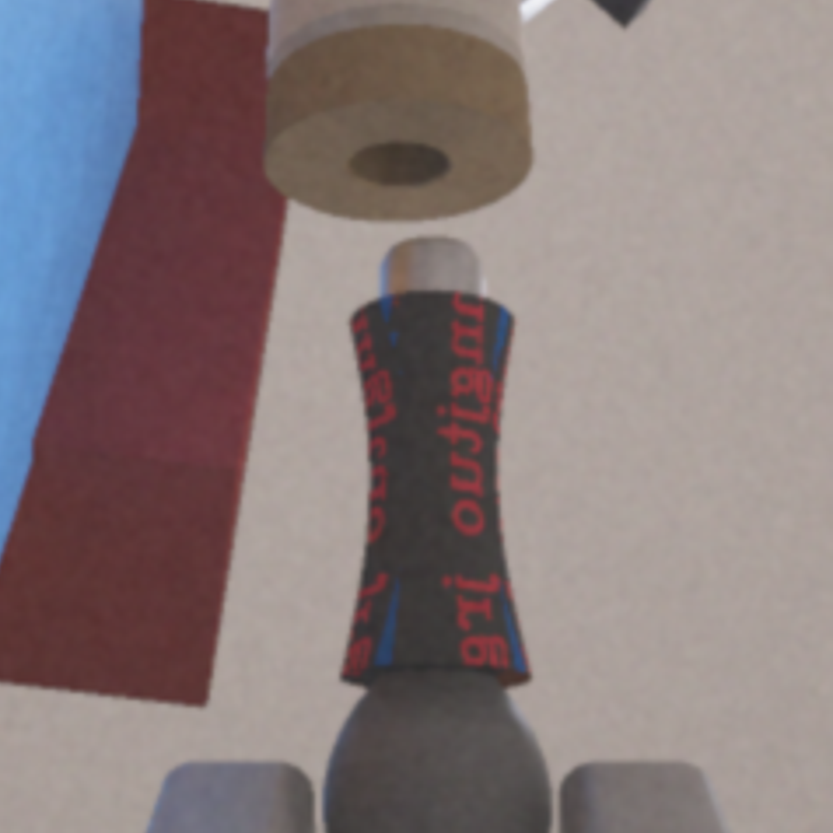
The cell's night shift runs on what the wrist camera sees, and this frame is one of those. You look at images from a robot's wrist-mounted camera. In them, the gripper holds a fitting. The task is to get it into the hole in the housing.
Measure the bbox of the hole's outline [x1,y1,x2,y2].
[349, 143, 448, 189]
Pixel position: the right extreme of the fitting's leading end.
[476, 256]
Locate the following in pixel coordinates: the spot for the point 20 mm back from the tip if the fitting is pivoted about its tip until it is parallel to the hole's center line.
[439, 524]
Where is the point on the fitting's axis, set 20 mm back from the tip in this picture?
[434, 520]
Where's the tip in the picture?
[431, 256]
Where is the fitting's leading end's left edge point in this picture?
[386, 256]
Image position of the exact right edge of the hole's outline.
[448, 165]
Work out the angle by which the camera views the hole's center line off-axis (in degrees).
63°
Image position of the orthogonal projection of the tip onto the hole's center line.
[400, 265]
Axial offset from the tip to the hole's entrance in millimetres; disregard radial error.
9 mm
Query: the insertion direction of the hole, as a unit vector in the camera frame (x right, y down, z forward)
[-0.01, -0.88, 0.47]
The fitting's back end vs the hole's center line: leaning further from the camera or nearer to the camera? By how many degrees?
nearer, 3°
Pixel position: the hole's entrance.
[398, 167]
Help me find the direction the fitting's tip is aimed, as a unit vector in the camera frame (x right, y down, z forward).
[0.01, -0.85, 0.52]
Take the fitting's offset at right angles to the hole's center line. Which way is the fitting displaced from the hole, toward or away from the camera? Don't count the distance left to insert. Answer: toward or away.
toward
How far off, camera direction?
2 mm too close to the camera.
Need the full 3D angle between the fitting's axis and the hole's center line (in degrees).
4°
